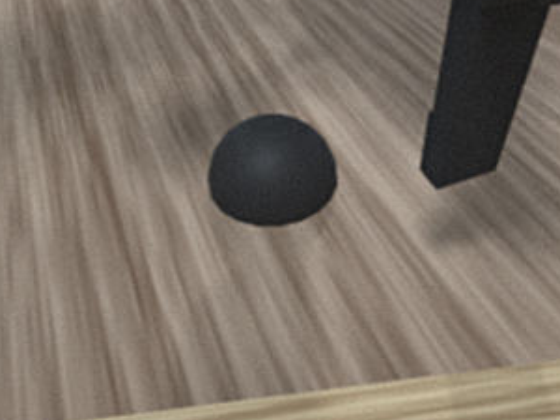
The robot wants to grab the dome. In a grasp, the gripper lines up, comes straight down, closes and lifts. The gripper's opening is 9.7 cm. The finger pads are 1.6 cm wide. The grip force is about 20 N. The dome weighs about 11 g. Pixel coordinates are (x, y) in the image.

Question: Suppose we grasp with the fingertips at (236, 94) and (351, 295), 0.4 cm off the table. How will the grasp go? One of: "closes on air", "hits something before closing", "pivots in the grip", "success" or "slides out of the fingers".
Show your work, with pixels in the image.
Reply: Way in: clear.
The fingers overlap it by 1.7 cm from their tips.
Width at the pads: 4.0 cm
Once gripped, the pads press on it about 15° from head-on.
Weight: about 11 g
Center of mass: (271, 160), 0.2 cm horizontally from the middle of where it's gripped
The pads can hold that.
Answer: success
